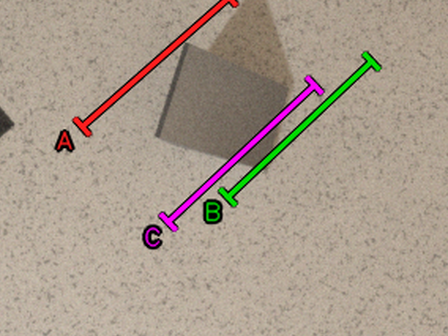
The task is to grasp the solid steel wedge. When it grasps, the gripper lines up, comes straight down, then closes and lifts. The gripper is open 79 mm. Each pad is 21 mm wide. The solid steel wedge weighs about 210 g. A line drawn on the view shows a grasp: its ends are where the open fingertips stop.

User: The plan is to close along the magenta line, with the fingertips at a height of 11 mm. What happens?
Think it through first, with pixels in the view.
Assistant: Open fingertips: [168, 221] and [314, 85]
Way in: clear.
The fingers overlap it by 11 mm from their tips.
They meet a corner or a slope.
That's too steep for friction to hold.
Answer: It slips out of the fingers as they lift.
